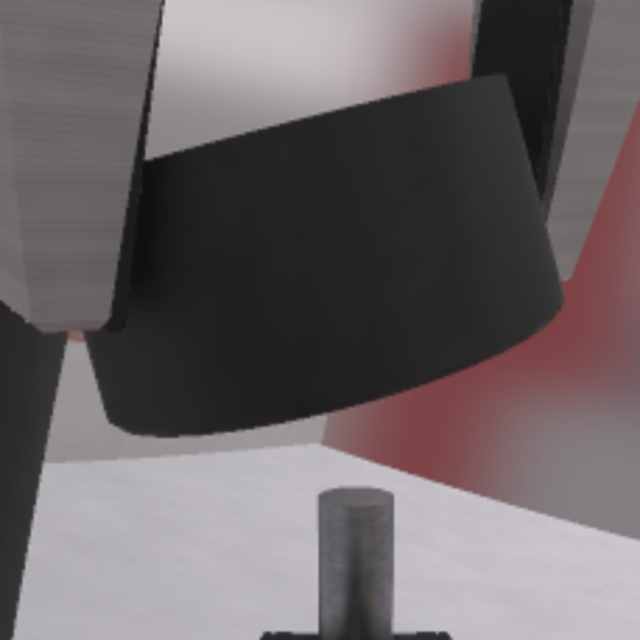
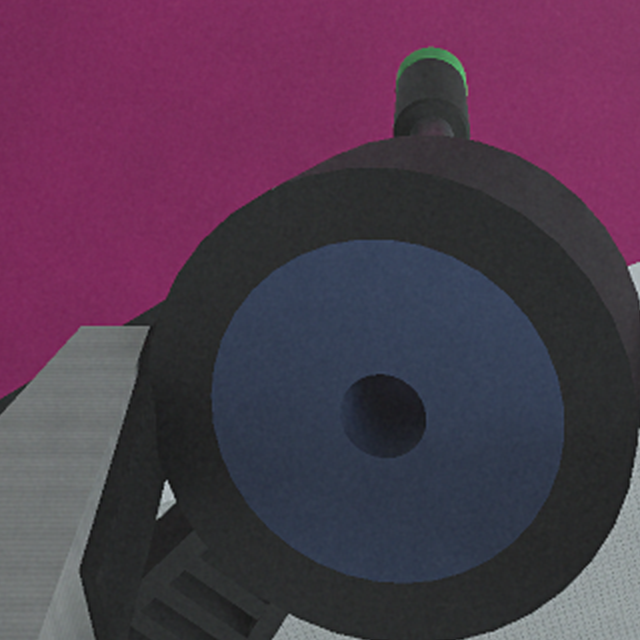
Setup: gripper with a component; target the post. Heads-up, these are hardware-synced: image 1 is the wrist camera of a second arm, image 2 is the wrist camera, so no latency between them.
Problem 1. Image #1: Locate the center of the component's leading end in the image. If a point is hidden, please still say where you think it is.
(337, 363)
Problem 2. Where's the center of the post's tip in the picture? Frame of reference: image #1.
(355, 496)
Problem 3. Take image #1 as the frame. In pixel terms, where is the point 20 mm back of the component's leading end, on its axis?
(279, 145)
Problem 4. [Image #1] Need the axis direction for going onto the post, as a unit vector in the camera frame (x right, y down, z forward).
[0.00, 0.99, -0.14]
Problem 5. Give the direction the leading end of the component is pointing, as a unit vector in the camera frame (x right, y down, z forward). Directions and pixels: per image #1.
[0.26, 0.96, -0.12]
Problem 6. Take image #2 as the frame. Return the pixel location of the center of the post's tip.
(433, 314)
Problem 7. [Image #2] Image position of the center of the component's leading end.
(432, 343)
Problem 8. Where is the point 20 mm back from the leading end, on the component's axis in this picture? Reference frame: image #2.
(384, 413)
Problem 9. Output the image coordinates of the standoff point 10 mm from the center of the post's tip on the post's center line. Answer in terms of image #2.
(433, 356)
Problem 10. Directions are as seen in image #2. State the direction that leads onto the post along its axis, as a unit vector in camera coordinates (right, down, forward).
[0.00, -0.39, 0.92]
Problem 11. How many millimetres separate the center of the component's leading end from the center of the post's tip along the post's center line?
11.8 mm
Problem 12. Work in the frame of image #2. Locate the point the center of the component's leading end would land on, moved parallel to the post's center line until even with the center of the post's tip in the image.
(432, 294)
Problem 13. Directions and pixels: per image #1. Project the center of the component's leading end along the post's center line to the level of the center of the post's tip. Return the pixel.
(337, 491)
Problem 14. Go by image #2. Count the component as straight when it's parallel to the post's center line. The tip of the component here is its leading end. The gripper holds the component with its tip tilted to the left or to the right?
The tip is tilted to the right.
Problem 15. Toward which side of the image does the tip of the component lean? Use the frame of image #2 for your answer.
Right
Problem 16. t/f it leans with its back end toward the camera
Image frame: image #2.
true
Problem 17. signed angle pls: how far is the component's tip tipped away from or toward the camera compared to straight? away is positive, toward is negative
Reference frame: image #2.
+10°
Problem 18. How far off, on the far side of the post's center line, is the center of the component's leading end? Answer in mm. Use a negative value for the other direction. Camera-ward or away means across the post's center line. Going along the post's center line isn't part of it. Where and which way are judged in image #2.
-2.3
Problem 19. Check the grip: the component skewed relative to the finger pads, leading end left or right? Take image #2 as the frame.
Right
